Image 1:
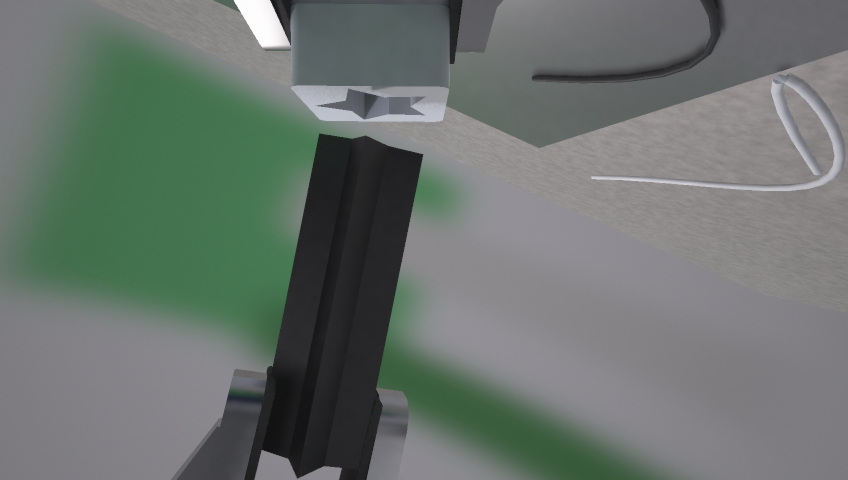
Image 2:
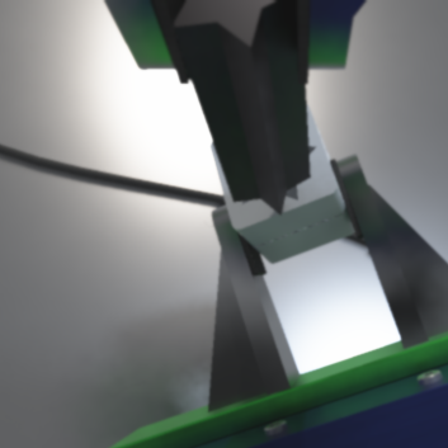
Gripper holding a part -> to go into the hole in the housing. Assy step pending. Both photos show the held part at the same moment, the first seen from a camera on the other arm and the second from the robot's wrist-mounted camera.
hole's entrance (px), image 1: x=376, y=106
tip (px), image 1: x=373, y=147
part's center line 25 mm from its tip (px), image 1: x=343, y=296
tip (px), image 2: x=268, y=178
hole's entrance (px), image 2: x=270, y=165
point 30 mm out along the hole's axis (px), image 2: x=224, y=92
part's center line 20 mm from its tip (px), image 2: x=257, y=125
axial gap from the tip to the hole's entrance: 8.6 mm
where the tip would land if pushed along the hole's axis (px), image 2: x=279, y=194
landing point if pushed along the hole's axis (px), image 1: x=373, y=94
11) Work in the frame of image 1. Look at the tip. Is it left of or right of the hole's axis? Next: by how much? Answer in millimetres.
0.5 mm left
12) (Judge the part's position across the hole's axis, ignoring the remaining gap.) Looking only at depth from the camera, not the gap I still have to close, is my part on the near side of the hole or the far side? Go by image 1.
It's on the near side.
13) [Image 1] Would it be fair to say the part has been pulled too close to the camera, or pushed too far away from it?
pulled
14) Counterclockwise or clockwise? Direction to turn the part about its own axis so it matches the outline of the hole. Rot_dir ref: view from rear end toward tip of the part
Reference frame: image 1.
counterclockwise
